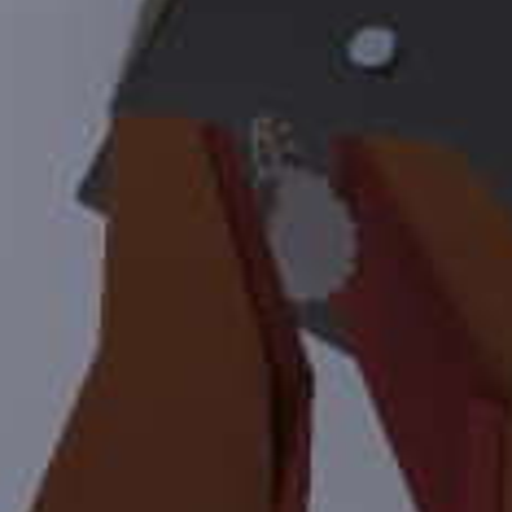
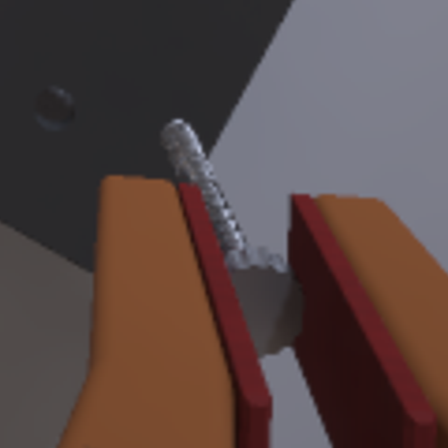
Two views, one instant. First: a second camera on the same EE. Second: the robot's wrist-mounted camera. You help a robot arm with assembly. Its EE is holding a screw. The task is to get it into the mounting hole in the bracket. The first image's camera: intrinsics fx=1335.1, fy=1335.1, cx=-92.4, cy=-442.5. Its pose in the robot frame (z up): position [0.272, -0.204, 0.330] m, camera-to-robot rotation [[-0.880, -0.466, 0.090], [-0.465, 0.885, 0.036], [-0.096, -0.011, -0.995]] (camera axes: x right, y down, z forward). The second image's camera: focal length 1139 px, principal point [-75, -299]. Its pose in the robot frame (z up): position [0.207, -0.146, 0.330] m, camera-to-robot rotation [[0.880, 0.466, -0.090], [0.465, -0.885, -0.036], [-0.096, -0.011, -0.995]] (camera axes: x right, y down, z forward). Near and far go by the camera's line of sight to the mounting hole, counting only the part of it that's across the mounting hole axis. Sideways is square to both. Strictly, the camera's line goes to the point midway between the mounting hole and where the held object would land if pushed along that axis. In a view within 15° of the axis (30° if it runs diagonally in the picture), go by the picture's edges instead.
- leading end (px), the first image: [270, 132]
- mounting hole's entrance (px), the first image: [376, 52]
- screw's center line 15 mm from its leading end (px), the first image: [284, 192]
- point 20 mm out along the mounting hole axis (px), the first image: [448, 154]
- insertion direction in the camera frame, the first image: [0.10, 0.01, 1.00]
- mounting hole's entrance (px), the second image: [54, 109]
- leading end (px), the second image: [176, 135]
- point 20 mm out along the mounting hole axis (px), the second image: [58, 191]
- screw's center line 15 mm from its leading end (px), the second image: [221, 234]
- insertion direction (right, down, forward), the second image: [0.10, 0.01, 1.00]
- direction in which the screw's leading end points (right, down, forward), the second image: [-0.01, -0.13, 0.99]
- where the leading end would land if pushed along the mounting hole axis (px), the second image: [162, 91]
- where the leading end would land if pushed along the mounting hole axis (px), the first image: [246, 73]
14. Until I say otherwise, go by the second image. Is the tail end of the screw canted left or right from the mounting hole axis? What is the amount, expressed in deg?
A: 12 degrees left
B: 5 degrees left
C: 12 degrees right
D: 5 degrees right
D
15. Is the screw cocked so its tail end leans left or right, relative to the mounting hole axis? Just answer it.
right
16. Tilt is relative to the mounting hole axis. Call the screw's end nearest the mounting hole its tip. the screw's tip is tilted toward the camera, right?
yes
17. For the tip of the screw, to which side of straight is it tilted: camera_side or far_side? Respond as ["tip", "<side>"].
["tip", "camera_side"]
